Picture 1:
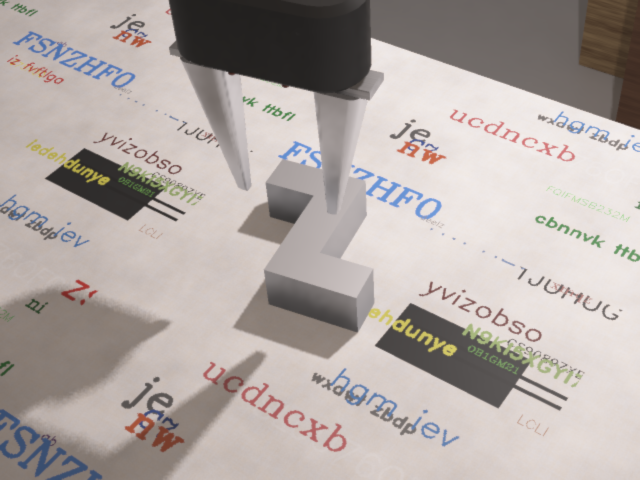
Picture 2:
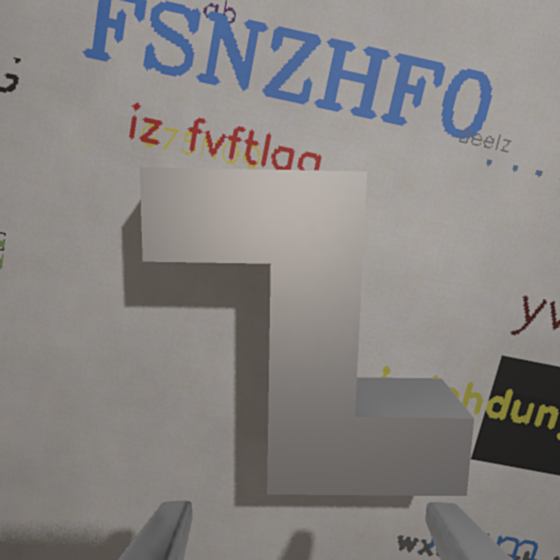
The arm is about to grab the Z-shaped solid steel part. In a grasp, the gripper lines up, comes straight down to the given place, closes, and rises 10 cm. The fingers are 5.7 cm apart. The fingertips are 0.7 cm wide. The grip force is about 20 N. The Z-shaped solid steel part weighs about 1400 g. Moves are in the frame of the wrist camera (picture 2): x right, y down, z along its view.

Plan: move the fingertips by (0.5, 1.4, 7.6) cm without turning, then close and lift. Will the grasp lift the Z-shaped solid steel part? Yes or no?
No

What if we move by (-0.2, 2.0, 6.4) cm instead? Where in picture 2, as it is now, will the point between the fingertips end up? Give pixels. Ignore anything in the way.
(294, 492)

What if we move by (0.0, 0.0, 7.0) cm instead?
(299, 432)

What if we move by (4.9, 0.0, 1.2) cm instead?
(490, 493)

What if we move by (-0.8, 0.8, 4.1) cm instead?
(277, 482)

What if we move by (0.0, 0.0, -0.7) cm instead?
(311, 525)

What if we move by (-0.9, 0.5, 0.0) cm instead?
(271, 532)

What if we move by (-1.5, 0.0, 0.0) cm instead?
(248, 512)
